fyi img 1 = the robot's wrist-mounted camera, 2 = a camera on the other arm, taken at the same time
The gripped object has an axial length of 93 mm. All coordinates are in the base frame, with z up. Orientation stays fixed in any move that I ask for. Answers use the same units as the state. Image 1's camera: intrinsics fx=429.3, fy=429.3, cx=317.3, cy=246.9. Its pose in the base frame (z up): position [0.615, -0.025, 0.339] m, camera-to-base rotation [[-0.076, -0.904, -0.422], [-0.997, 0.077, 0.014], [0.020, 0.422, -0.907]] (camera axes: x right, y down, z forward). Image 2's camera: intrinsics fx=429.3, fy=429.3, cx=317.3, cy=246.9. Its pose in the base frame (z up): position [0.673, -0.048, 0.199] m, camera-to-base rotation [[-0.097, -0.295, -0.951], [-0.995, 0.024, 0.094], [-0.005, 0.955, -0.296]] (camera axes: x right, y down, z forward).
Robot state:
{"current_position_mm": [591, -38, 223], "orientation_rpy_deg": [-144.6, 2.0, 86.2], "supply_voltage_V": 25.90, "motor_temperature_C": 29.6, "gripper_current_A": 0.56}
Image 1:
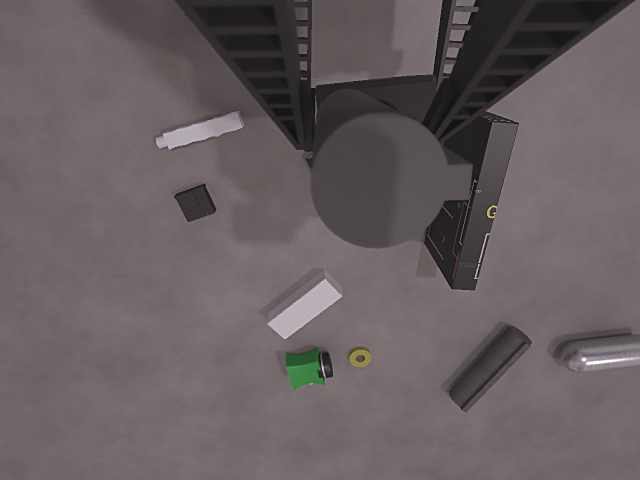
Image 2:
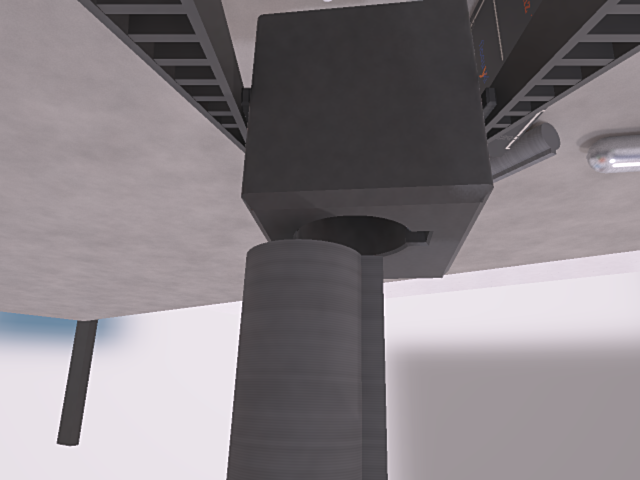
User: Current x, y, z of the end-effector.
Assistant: [591, -38, 223]
